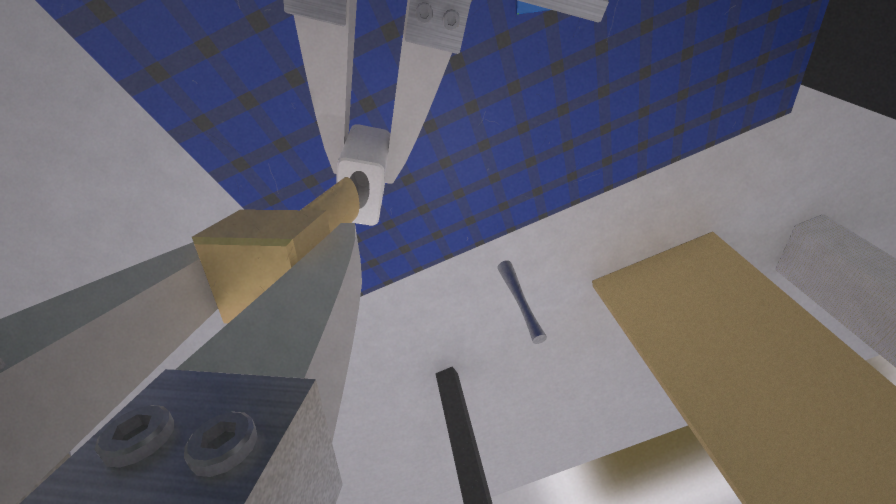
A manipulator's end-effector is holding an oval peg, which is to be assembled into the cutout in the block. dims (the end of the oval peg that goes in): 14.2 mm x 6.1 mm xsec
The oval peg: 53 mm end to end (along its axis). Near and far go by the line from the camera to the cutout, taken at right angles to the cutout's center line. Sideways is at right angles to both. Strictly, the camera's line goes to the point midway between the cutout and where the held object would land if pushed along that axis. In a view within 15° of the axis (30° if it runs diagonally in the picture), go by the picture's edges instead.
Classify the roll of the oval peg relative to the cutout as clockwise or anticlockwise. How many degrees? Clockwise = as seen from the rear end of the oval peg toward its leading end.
Anticlockwise, 15 deg

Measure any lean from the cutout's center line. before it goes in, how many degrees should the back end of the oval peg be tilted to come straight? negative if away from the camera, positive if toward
-10°

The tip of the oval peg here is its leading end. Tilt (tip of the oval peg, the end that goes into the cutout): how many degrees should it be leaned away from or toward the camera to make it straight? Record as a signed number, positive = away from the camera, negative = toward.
-10°

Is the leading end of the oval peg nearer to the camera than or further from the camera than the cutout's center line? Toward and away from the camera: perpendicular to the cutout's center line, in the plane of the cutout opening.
Nearer

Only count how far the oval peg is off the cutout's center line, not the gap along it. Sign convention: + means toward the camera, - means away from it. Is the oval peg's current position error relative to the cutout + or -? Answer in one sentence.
The error is +.

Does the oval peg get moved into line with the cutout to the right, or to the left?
right

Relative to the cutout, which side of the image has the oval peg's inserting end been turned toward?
Right

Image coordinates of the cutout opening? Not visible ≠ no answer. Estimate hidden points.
(358, 190)

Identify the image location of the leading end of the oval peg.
(349, 198)

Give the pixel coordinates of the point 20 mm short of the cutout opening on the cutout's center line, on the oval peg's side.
(349, 223)

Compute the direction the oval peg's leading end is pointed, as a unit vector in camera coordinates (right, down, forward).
[0.11, -0.45, 0.89]

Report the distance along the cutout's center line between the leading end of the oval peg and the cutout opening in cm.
1.35 cm

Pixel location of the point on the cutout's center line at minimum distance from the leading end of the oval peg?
(352, 212)

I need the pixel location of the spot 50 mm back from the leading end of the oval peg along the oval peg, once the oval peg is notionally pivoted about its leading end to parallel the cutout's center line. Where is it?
(312, 324)

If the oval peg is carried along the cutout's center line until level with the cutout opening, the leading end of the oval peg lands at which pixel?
(355, 177)
